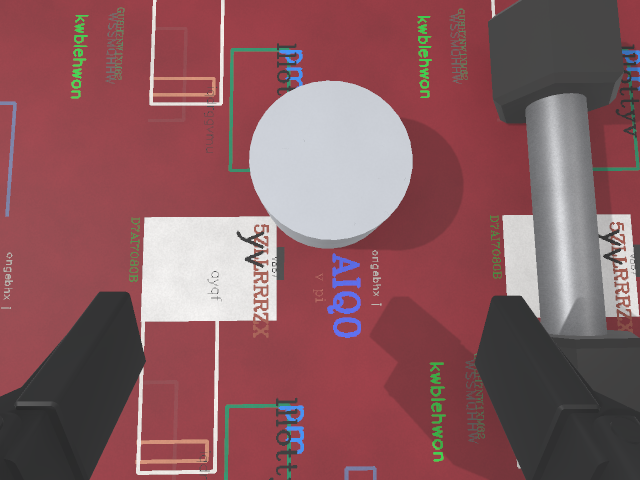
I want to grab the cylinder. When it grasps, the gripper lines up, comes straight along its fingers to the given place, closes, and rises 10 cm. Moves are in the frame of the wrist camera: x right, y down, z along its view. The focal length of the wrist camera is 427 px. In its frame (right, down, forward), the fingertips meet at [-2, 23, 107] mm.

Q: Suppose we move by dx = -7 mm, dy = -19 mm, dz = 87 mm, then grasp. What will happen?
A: A finger catches its edge, and pushes it aside.

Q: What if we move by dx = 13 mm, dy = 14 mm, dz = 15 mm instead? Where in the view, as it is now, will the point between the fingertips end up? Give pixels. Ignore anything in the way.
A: [358, 367]

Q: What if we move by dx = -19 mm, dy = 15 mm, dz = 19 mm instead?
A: [249, 366]

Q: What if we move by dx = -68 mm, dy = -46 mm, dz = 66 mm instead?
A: [147, 181]
